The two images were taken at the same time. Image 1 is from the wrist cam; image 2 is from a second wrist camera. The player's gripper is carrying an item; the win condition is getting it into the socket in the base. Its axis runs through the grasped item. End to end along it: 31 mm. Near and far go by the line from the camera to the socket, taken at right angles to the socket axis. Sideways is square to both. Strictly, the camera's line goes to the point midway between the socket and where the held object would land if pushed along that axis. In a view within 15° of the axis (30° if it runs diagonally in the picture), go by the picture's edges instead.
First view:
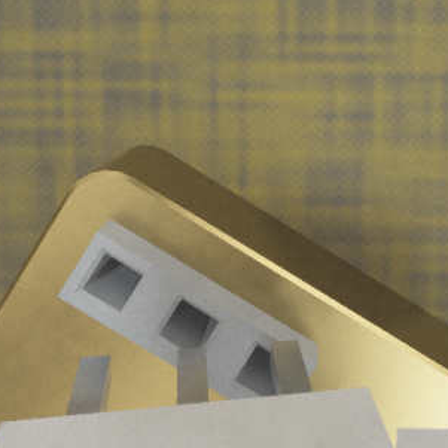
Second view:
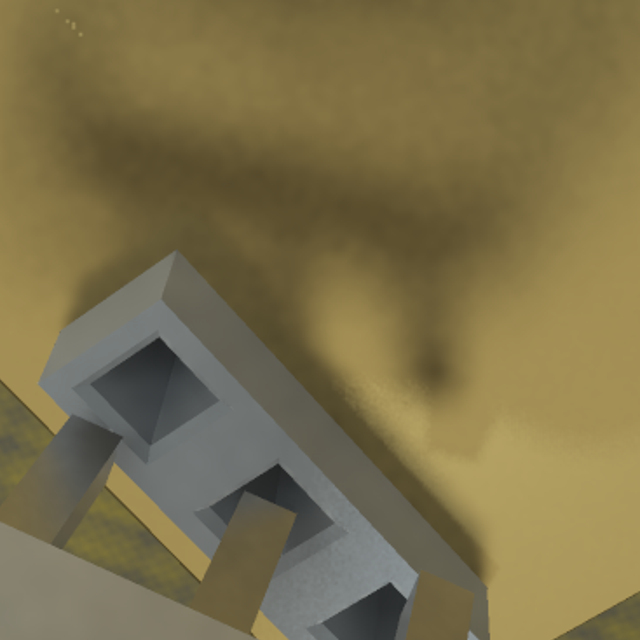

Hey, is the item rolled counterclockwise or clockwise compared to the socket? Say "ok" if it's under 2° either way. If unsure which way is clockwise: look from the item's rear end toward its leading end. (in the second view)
Counterclockwise

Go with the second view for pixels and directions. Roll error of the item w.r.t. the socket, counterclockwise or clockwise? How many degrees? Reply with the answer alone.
Counterclockwise, 32°

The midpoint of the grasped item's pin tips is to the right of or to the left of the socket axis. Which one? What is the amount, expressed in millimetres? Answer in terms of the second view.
Left, 0.6 mm

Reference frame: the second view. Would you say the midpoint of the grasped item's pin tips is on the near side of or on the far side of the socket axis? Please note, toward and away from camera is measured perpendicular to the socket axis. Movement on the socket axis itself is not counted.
Near side

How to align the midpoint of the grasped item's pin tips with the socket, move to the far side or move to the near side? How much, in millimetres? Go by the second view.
Far side, 2.7 mm

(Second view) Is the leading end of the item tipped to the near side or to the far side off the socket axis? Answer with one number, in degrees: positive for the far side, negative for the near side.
8

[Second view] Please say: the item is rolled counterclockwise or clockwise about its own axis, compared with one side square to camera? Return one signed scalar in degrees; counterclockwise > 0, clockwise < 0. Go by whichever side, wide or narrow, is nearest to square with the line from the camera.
1

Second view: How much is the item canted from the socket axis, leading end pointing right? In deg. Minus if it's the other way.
8

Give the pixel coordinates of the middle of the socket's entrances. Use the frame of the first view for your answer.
(188, 330)

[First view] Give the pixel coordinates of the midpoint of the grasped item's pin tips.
(192, 361)

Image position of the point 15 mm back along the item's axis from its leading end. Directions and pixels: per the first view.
(193, 437)

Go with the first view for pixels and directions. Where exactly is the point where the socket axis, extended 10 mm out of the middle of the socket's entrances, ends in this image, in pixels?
(173, 365)

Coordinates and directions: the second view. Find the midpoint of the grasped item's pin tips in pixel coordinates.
(261, 525)

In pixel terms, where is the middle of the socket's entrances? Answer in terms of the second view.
(271, 522)

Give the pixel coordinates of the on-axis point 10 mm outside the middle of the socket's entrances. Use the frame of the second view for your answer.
(253, 637)

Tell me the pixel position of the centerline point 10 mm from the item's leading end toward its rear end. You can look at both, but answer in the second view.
(219, 622)

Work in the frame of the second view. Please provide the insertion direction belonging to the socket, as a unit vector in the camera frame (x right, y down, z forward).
[0.05, -0.34, 0.94]

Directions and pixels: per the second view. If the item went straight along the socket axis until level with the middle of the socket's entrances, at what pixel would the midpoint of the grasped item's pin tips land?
(267, 488)

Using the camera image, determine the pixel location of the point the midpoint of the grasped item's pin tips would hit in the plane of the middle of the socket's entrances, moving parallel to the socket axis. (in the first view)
(196, 348)
